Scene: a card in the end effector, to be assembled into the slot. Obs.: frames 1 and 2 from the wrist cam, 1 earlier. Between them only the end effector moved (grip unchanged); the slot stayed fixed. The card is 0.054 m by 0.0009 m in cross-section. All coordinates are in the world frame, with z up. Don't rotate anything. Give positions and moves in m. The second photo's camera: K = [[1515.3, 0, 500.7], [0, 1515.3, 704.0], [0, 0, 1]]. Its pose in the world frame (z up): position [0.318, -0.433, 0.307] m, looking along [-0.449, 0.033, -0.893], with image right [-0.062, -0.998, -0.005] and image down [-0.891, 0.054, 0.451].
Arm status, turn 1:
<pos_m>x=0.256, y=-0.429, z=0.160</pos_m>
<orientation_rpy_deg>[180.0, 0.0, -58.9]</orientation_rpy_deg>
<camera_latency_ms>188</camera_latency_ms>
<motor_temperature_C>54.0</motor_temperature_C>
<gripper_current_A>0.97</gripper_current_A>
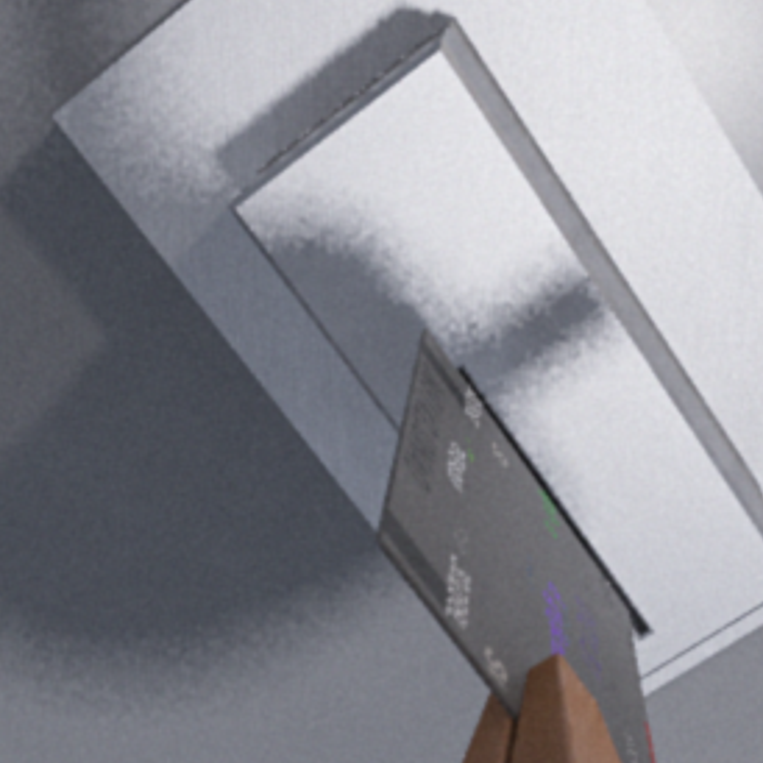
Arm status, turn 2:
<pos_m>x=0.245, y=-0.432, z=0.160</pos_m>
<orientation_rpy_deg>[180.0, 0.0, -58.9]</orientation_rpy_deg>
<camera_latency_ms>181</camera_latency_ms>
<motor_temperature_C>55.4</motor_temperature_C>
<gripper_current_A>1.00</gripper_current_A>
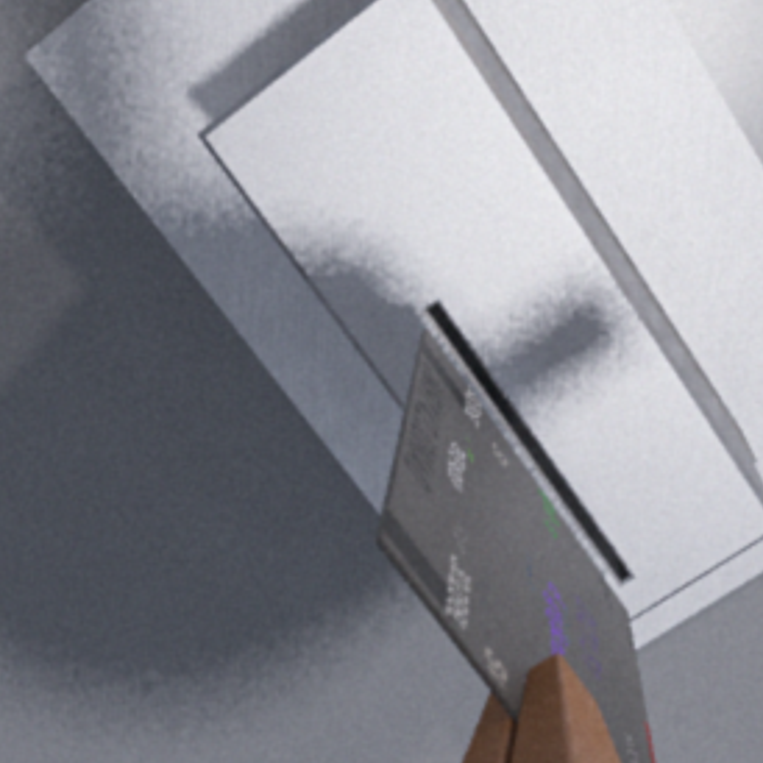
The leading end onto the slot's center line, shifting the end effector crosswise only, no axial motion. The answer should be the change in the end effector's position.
x=-0.001, y=-0.001, z=0.000
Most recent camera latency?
181 ms
